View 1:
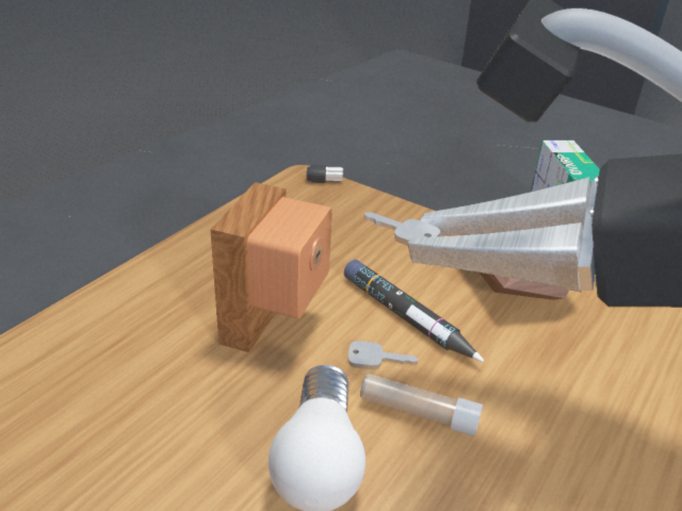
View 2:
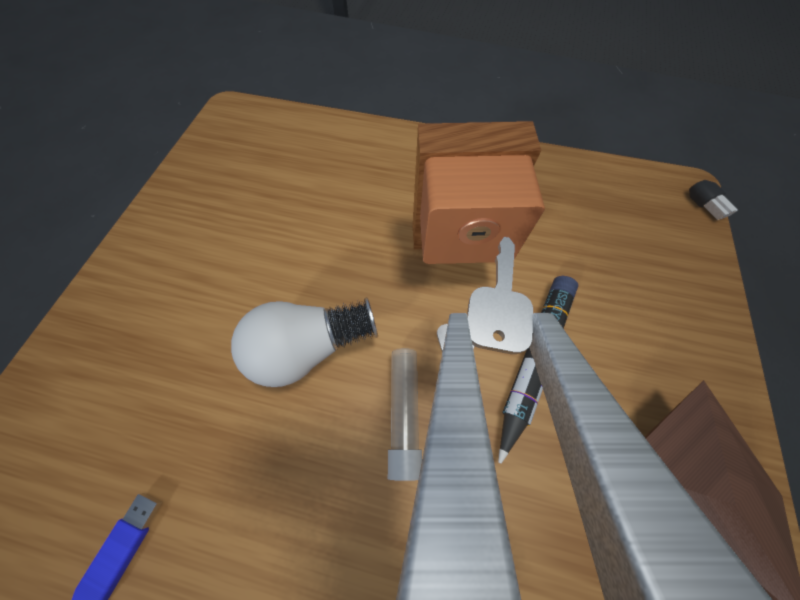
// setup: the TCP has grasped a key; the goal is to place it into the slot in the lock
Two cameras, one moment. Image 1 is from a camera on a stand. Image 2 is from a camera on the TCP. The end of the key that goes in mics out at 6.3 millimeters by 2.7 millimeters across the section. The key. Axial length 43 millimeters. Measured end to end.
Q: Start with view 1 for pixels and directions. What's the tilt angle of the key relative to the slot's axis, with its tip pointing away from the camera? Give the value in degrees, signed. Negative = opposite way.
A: 11

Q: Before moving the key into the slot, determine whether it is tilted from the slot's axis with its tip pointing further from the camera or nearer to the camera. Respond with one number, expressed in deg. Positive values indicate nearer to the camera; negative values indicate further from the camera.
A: -11

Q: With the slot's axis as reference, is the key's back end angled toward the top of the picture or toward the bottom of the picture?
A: down

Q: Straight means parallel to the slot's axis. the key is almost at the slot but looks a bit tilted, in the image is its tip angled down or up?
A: its tip is angled up.

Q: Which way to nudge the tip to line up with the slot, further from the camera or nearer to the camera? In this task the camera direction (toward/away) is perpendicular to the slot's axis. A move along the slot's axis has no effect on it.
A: further

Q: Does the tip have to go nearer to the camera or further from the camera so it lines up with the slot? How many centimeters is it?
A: further, 1.98 cm
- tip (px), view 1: (364, 215)
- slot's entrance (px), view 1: (318, 254)
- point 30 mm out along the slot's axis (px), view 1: (366, 265)
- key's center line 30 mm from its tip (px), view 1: (412, 232)
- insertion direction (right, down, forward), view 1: [-0.94, -0.22, 0.25]
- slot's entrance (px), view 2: (478, 233)
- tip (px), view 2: (505, 239)
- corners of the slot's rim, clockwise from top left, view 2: (472, 231), (486, 231), (484, 235), (471, 235)
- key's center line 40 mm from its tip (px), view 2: (497, 340)
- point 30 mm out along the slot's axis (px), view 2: (487, 286)
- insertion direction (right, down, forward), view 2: [-0.03, -0.91, 0.42]
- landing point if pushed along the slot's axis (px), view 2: (494, 184)
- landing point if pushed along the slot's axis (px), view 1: (319, 205)

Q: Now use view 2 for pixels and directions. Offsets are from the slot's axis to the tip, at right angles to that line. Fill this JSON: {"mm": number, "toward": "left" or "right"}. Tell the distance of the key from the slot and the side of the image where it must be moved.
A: {"mm": 10.6, "toward": "left"}
